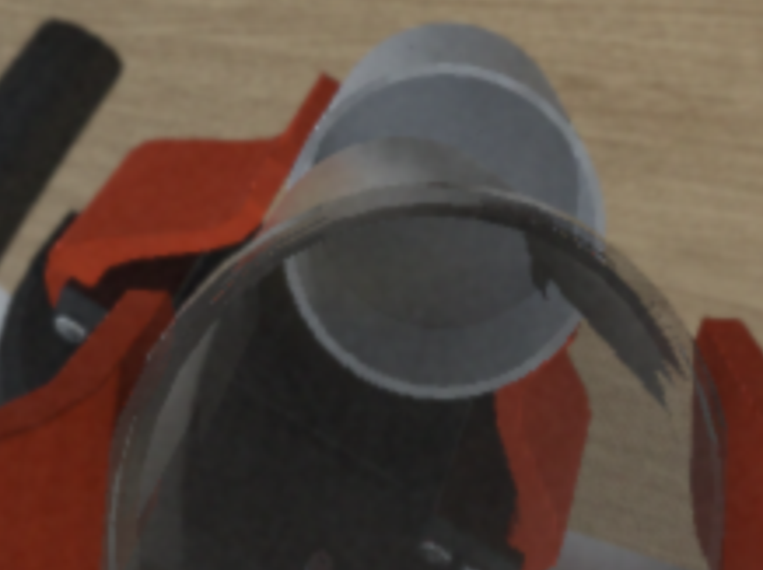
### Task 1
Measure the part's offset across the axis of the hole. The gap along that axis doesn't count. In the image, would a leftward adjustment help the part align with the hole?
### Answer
No

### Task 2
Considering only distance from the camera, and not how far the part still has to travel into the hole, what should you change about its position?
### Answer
Move it closer to the camera

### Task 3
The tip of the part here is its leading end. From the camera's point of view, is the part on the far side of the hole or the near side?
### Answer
The far side

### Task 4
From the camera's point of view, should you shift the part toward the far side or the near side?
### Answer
The near side

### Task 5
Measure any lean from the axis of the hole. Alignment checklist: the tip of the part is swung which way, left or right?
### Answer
left
